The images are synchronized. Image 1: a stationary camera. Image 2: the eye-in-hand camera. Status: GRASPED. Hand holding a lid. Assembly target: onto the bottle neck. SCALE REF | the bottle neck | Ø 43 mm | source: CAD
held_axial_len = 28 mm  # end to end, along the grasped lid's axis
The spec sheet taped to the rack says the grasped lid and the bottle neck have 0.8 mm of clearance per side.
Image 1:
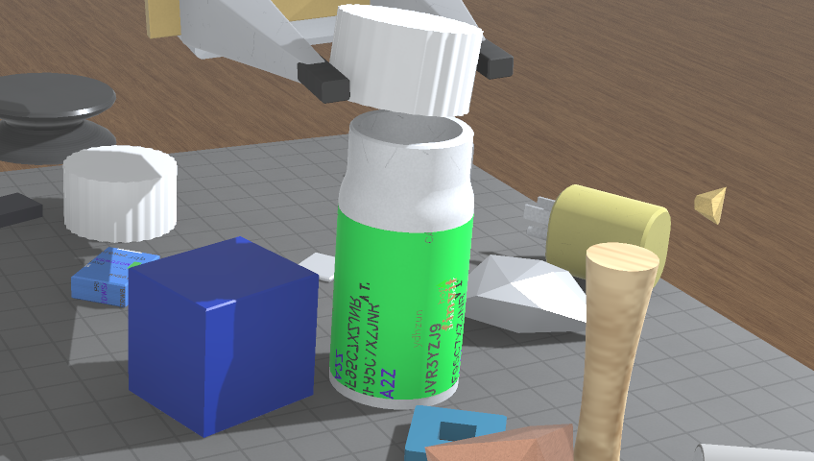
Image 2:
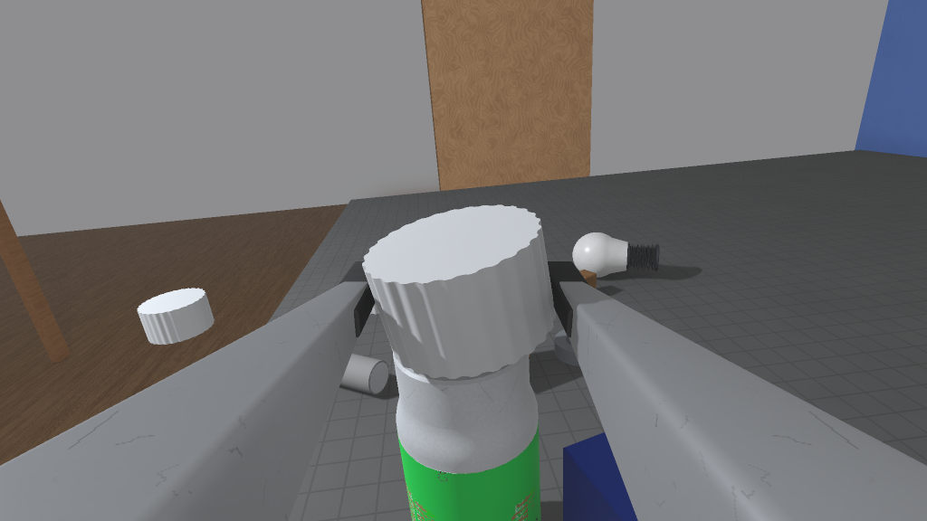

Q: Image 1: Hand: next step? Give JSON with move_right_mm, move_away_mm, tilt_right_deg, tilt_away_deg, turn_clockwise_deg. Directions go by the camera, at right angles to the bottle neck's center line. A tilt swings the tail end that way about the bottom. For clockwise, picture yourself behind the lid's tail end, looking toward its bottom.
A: {"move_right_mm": 5.7, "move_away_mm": -1.9, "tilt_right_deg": -6, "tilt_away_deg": -7, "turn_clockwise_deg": 0}
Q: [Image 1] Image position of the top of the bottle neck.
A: (411, 126)
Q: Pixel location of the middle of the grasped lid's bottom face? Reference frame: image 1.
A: (397, 99)
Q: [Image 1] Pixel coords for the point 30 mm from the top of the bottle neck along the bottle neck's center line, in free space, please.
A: (417, 41)
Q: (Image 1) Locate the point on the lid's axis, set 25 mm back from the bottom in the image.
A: (409, 27)
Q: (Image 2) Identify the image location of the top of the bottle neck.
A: (460, 341)
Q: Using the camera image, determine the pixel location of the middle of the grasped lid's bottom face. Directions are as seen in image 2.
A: (472, 322)
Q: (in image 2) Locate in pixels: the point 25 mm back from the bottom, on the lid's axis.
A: (453, 247)
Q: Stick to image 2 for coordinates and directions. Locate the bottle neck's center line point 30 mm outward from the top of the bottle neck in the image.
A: (451, 252)
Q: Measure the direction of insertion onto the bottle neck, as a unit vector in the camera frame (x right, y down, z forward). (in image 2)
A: [0.08, 0.93, 0.35]
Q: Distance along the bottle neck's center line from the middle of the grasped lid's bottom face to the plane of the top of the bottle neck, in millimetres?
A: 8.8 mm
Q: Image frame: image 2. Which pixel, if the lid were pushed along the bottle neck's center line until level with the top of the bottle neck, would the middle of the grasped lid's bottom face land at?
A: (474, 347)
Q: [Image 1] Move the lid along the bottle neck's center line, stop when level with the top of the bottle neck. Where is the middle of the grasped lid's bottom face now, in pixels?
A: (395, 123)
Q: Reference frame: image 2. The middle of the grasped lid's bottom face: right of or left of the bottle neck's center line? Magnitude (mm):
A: right, 4.2 mm
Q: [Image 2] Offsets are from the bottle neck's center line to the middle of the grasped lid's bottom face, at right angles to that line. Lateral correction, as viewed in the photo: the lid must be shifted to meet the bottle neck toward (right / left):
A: Left
